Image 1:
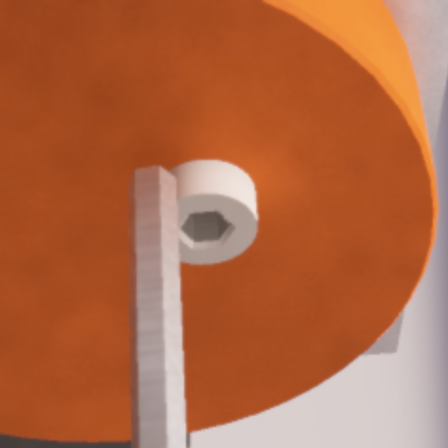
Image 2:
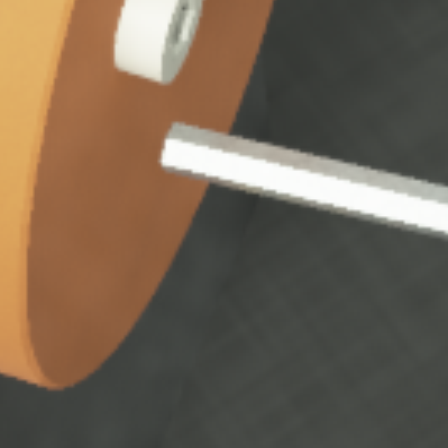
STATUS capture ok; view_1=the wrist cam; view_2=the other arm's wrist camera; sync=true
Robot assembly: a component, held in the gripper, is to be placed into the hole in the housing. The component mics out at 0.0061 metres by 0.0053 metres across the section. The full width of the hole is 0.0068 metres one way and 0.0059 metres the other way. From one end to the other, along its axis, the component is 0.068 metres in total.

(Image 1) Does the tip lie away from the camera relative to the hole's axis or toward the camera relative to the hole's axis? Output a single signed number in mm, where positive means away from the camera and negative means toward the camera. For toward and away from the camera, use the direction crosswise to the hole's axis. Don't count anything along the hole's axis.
-12
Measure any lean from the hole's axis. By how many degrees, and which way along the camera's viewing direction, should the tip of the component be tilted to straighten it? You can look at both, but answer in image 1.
4° away from the camera
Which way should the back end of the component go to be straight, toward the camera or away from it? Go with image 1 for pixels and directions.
Toward the camera, by 4°.
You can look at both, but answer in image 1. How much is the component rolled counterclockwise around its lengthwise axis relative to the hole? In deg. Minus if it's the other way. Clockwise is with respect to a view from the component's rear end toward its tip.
6
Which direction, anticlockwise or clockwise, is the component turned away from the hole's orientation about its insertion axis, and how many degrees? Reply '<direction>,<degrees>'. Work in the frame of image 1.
anticlockwise,6
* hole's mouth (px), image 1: [205, 230]
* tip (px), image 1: [151, 179]
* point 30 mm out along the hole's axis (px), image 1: [213, 421]
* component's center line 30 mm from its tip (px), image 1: [157, 394]
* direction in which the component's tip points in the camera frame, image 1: [-0.01, -0.91, 0.41]
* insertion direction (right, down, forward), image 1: [0.00, -0.88, 0.48]
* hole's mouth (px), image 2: [182, 26]
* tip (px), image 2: [166, 146]
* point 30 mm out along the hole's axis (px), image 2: [419, 99]
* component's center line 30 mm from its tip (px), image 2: [409, 204]
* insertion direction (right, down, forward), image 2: [-0.95, -0.29, 0.13]
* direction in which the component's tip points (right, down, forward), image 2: [-0.97, -0.22, 0.10]
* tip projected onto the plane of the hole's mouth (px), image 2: [148, 140]
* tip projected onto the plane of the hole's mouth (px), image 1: [151, 165]
